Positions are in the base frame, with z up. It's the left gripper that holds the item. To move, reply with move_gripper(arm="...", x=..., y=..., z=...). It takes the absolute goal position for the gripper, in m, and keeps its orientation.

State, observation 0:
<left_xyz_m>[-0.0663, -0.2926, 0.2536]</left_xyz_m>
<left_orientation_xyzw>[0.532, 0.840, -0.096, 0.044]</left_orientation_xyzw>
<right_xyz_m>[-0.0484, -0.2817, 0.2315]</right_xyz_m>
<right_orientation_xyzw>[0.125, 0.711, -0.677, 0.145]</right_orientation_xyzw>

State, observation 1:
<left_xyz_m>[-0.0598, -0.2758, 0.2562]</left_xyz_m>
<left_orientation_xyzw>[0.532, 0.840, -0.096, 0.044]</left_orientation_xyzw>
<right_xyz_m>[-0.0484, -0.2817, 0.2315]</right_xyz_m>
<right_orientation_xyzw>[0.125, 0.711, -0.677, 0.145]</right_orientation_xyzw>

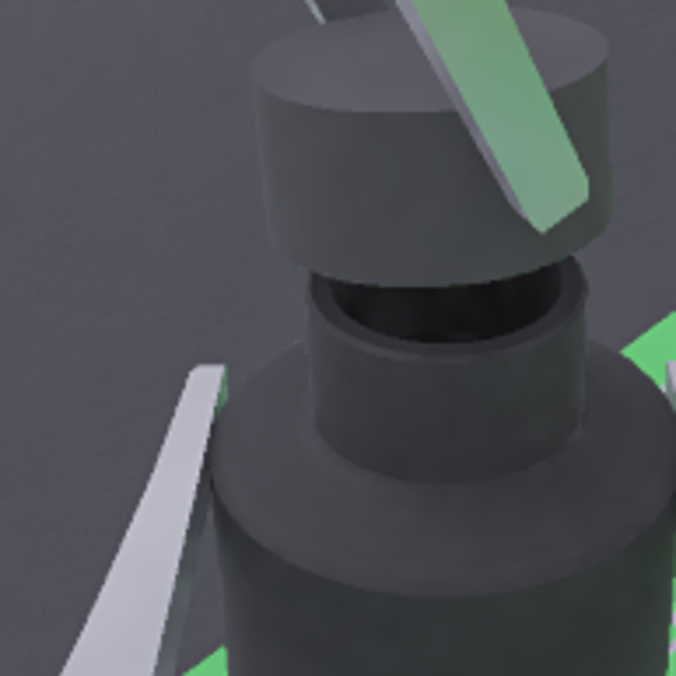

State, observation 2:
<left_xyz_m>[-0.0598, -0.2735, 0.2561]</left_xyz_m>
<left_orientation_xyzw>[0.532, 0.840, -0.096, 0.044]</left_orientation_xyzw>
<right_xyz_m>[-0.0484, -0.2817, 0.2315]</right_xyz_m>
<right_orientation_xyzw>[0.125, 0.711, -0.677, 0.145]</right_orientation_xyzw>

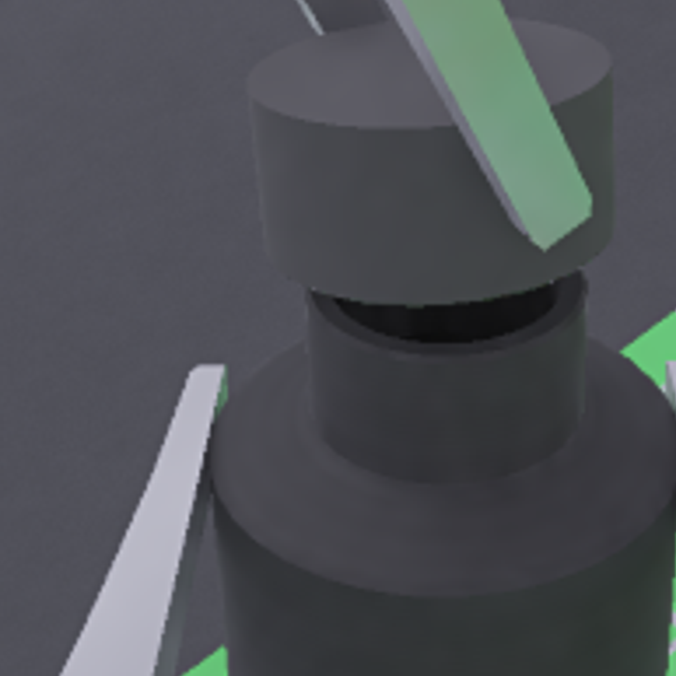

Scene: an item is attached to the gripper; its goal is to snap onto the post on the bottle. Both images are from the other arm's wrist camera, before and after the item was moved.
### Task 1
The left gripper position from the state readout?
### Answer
[-0.0598, -0.2735, 0.2561]
